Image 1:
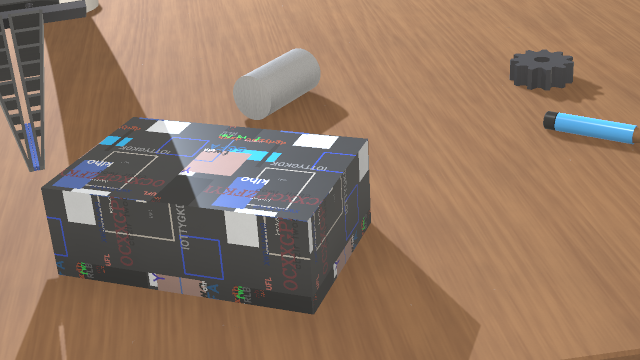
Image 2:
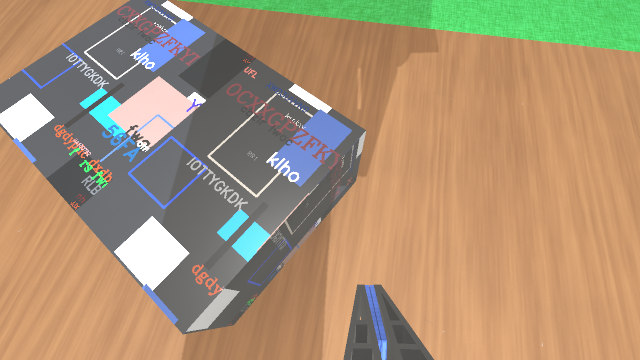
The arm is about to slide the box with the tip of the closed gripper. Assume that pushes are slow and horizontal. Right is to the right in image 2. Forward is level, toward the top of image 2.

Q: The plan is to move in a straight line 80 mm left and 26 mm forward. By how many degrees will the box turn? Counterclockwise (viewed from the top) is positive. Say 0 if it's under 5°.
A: -13
